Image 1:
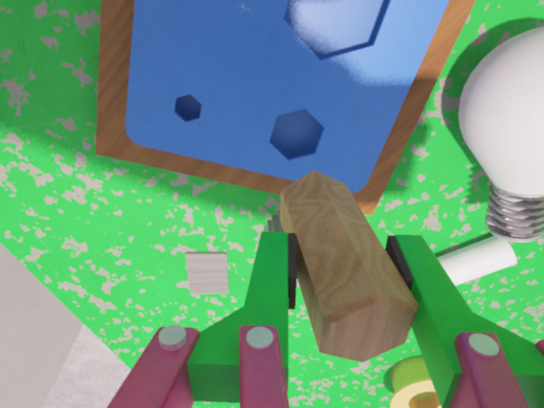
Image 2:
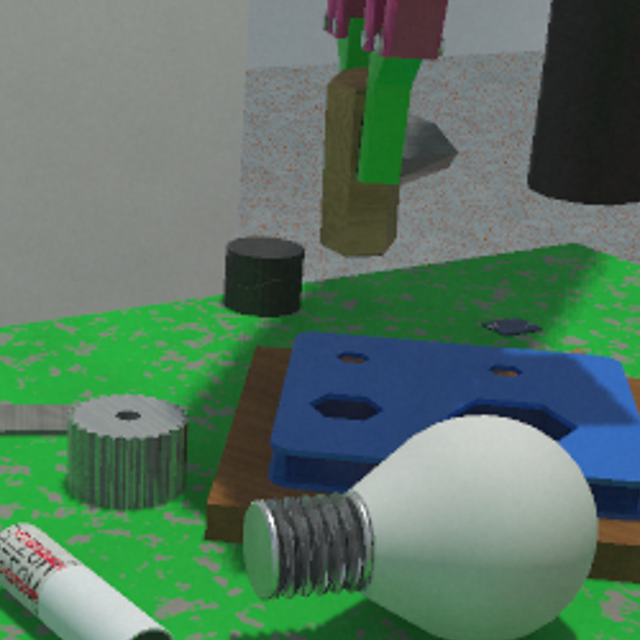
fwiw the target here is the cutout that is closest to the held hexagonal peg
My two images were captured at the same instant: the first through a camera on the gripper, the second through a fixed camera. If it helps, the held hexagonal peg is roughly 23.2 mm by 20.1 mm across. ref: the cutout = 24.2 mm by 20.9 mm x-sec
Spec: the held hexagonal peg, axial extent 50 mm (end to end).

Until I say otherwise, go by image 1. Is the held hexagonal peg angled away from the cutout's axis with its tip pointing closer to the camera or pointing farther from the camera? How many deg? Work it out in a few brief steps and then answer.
Tip at [311, 200]
30 mm back along its center line: [340, 267]
If it were straight, that would be at [325, 262]
The difference has a component of 9.0 px farther from the camera
At about 3.08 px/mm, that's 9.0 / 3.08 = 2.9 mm
Its tail end leans asin(2.9 / 30) = 6° that way, so its tip points closer to the camera
=> Closer, 6°
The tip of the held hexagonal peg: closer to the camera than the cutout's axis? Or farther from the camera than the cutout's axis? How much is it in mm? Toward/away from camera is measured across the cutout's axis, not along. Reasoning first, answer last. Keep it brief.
Image 1: tip at [311, 200], cutout at [296, 135]
Image 2: tip at [357, 244], cutout at [346, 406]
Let g be the gap along the axis, d the offset away from image 1's camera, and s the offset to the right in image 1
s ≈ 0.0 mm
In image 1 it looks 20.5 mm out along the axis: 0.37 g + 0.93 d = 20.5
In image 2 it looks 48.3 mm out along the axis: 0.93 g - 0.17 d - 0.32 s = 48.3
Solving: g = 52.2 mm, d = 1.3 mm
=> Farther, 1.3 mm
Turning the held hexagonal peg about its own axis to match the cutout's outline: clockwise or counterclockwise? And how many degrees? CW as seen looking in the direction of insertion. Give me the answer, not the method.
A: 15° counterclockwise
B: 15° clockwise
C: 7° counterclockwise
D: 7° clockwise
B
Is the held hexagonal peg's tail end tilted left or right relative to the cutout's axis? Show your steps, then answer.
Tip at [311, 200]
30 mm back along its center line: [340, 267]
If it were straight, that would be at [325, 262]
The difference has a component of 13.9 px right
At about 4.07 px/mm, that's 13.9 / 4.07 = 3.4 mm
Its tail end leans asin(3.4 / 30) = 7° that way, so its tip points left
=> Right
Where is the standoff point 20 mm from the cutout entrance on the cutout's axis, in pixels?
[300, 154]
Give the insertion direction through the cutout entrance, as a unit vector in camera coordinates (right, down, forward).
[-0.02, -0.52, 0.85]
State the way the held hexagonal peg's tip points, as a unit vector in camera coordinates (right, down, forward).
[-0.16, -0.57, 0.81]
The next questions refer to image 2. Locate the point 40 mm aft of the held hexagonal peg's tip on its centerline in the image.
[365, 112]
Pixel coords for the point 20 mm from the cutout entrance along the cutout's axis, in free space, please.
[351, 346]
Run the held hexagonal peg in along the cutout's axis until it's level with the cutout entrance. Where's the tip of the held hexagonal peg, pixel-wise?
[342, 407]
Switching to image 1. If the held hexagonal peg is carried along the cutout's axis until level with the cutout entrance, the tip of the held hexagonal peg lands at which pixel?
[297, 138]
